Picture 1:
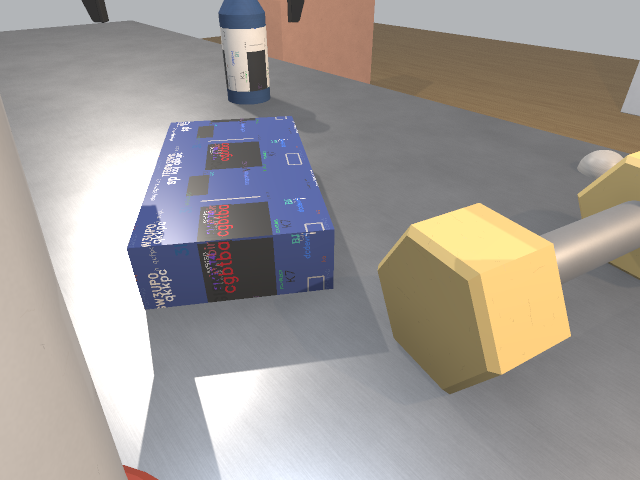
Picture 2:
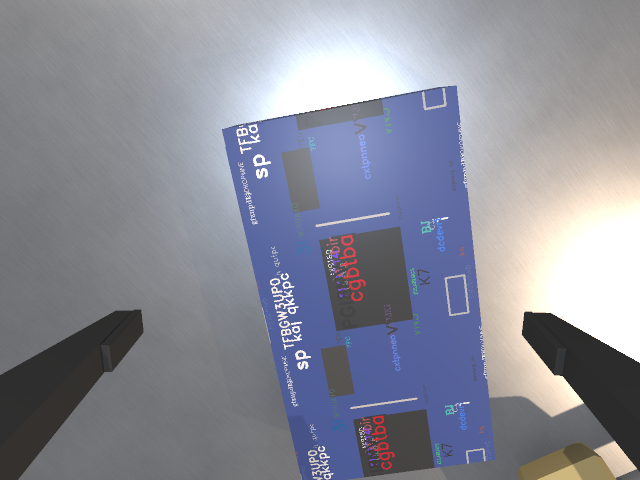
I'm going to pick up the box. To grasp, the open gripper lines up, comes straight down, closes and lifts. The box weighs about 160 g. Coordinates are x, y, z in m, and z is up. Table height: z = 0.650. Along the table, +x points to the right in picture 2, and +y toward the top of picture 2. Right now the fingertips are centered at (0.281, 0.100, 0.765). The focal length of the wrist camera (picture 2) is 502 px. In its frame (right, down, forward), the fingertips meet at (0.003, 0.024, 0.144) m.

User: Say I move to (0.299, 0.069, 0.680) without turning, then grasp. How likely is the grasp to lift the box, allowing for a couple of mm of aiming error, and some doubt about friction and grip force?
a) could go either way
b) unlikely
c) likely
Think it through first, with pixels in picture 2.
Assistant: Open fingertips: (252, 303) and (487, 304)
Their height above the table: 0.030 m
Way in: clear.
The fingers overlap it by 0.007 m from their tips.
Width at the pads: 0.098 m
Once gripped, the pads press on it about 10° from head-on.
Weight: about 160 g
Center of mass: (367, 293), 0.002 m horizontally from the middle of where it's gripped
The pads can hold that.
Answer: c

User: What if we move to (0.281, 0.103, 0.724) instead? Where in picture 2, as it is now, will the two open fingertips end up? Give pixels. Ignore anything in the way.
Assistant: (183, 264) and (481, 265)

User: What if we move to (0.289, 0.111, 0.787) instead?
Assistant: (138, 318) and (595, 320)

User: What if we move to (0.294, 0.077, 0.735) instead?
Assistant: (213, 342) and (520, 344)

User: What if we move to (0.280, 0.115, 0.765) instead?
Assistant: (133, 270) and (524, 272)
